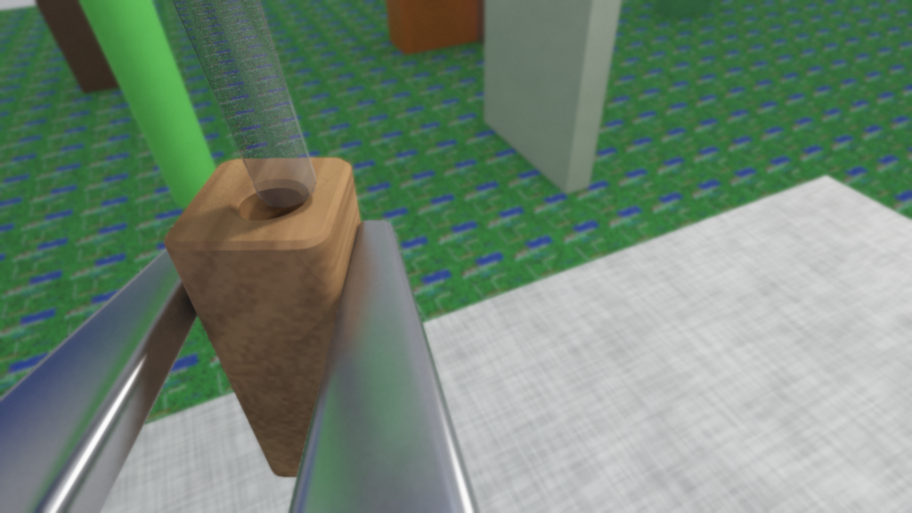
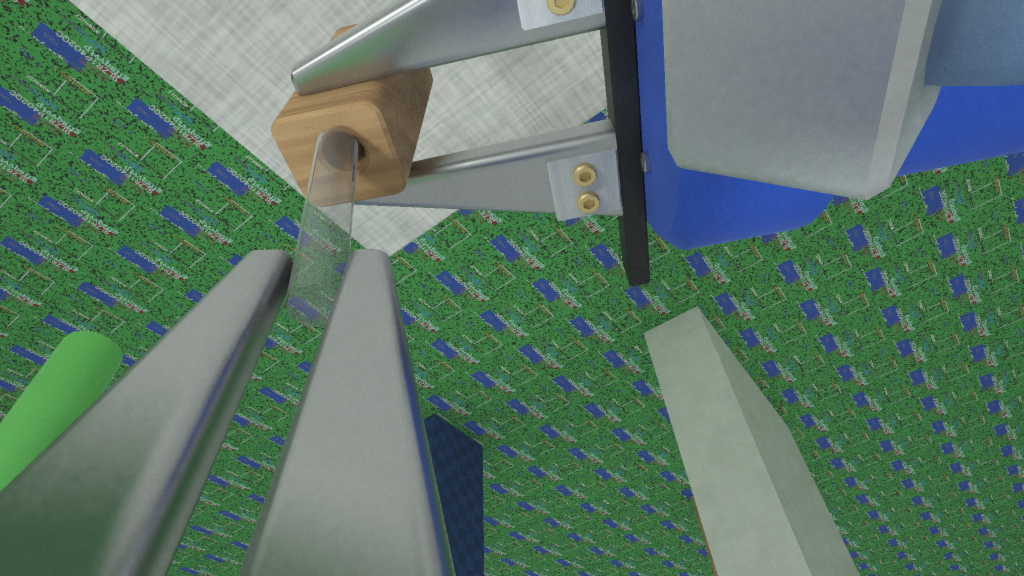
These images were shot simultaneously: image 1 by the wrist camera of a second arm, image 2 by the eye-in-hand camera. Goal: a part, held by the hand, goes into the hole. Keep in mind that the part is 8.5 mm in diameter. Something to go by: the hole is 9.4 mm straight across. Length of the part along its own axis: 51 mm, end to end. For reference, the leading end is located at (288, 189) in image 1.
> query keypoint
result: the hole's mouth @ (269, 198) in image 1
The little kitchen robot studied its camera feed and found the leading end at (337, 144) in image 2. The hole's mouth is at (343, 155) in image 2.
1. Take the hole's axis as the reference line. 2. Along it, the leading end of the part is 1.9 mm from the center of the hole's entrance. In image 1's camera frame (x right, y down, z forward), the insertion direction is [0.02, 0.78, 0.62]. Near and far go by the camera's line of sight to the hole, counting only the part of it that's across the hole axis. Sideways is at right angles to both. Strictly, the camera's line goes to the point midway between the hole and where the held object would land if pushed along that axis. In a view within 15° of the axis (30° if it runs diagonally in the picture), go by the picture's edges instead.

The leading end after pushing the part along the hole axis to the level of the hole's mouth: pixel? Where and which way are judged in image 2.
(339, 140)

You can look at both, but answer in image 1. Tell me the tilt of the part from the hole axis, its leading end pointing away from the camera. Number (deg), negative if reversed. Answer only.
7.8

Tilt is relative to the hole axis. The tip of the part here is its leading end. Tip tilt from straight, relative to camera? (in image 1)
7.8° away from the camera.

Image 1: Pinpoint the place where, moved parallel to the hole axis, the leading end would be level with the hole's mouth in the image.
(291, 200)

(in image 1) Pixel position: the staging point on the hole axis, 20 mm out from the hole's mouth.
(229, 60)

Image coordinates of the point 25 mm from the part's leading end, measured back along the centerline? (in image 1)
(221, 12)

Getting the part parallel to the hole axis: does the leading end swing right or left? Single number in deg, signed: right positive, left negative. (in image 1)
-5.1

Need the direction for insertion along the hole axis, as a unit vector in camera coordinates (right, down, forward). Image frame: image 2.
[0.00, -0.66, 0.75]

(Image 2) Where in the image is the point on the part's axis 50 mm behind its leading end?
(316, 303)

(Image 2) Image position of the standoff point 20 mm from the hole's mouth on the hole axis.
(320, 206)

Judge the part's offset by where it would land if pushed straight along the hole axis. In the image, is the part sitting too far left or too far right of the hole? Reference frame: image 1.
Right

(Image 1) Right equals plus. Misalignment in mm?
3 mm

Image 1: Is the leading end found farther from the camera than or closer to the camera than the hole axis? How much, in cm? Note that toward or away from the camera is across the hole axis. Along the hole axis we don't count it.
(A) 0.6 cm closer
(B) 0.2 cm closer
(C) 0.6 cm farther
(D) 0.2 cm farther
B

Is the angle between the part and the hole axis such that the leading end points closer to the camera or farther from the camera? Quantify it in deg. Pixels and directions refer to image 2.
Farther, 5.0 degrees

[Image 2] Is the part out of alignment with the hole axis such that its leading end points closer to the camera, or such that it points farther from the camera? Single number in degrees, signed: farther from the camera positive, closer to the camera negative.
5.0
